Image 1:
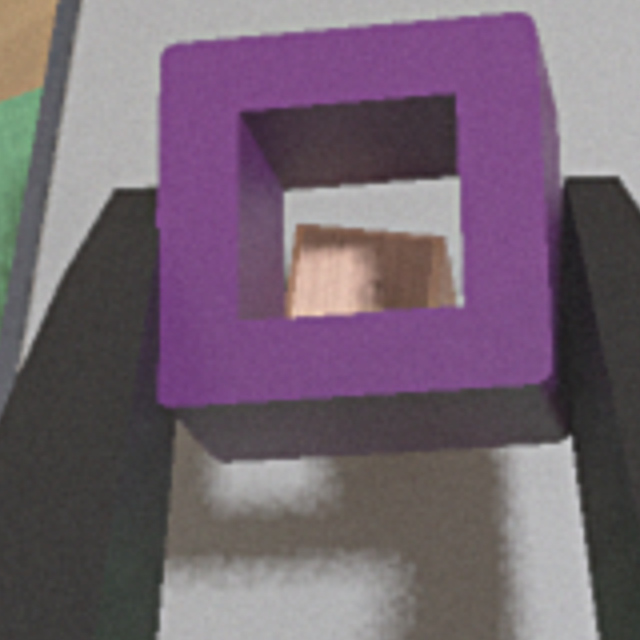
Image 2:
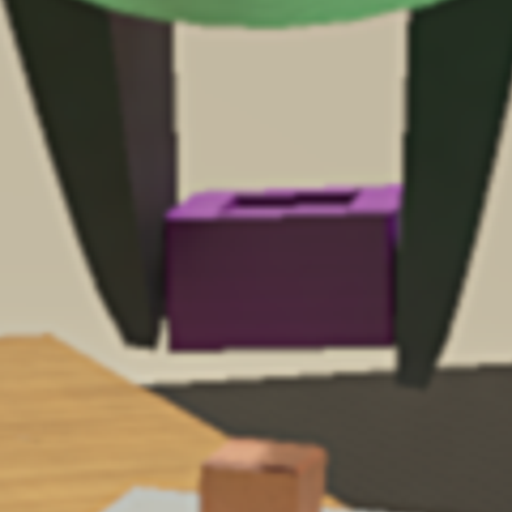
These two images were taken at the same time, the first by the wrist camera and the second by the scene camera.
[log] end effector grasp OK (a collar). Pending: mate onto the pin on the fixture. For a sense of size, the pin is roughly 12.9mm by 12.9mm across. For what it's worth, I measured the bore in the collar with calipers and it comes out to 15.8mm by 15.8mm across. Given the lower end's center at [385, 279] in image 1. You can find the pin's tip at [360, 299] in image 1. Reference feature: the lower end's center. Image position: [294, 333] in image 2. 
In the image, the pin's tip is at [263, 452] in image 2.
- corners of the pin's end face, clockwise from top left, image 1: [303, 229], [434, 241], [419, 370], [286, 357]
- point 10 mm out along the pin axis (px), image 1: [349, 264]
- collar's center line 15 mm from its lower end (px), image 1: [351, 212]
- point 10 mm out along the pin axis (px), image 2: [268, 374]
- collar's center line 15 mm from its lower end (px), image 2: [291, 211]
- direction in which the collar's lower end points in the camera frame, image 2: [0.06, 0.96, 0.29]
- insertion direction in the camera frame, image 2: [-0.01, 0.94, 0.34]
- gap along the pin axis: 16.1 mm
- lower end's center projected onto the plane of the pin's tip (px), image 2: [286, 460]
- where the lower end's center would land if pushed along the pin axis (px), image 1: [400, 334]
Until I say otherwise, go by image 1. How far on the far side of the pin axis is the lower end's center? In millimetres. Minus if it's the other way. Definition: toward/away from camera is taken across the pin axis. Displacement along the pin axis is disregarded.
-3.9
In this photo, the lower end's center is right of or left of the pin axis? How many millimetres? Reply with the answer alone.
right, 2.4 mm
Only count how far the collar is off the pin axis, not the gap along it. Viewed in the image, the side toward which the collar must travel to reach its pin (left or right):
Left
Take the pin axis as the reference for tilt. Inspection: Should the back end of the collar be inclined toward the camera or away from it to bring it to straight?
The back end should be inclined 3° toward the camera.
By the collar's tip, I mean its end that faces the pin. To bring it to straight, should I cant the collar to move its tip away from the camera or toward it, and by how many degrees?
Tip away from the camera, 3°
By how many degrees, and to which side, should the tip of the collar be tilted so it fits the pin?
4° to the left
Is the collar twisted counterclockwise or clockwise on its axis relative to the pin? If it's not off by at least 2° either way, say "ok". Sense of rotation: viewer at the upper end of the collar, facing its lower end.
counterclockwise
